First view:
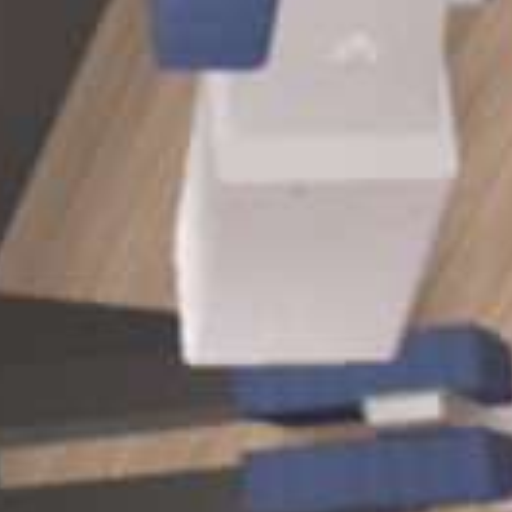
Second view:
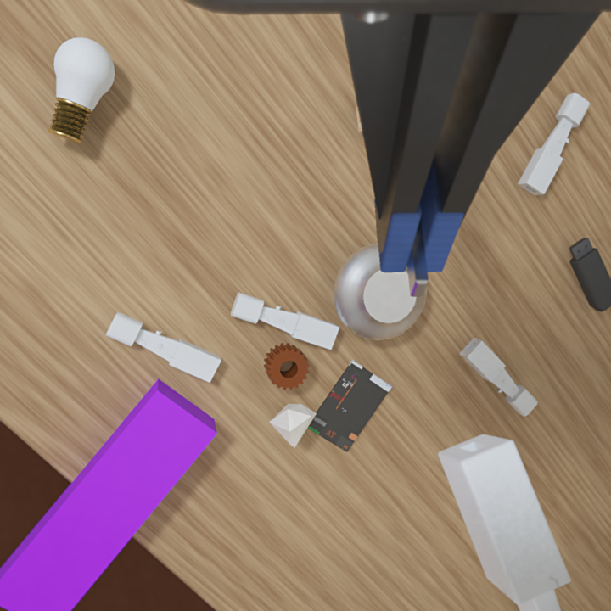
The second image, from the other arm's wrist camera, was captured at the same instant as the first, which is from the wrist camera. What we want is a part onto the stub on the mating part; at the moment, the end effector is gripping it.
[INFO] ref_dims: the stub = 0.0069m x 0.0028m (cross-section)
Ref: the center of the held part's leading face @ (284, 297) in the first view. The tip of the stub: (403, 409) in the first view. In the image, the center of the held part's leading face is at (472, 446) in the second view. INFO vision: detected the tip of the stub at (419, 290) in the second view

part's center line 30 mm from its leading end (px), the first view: (341, 60)
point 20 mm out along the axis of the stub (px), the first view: (361, 394)
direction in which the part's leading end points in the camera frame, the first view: [-0.01, 0.49, 0.87]
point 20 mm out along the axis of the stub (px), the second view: (429, 377)
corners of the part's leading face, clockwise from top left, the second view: (436, 452), (483, 433), (514, 439), (460, 461)
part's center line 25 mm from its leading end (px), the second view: (526, 578)
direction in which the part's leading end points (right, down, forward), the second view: [-0.35, -0.93, 0.11]
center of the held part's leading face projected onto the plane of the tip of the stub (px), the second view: (449, 285)
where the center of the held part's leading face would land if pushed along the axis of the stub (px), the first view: (367, 339)
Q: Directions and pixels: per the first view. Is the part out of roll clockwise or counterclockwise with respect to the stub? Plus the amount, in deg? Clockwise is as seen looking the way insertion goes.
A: 0 deg
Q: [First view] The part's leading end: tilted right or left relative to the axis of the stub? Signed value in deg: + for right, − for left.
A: -17
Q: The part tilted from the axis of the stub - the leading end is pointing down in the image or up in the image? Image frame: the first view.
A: down
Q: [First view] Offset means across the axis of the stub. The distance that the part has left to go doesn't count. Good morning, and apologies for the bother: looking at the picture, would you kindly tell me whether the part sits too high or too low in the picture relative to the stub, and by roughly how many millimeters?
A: Too high, by 5.8 mm
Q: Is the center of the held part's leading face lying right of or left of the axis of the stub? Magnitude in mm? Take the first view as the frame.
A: left, 2.8 mm
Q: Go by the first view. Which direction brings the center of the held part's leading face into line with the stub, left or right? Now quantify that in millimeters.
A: right, 2.8 mm
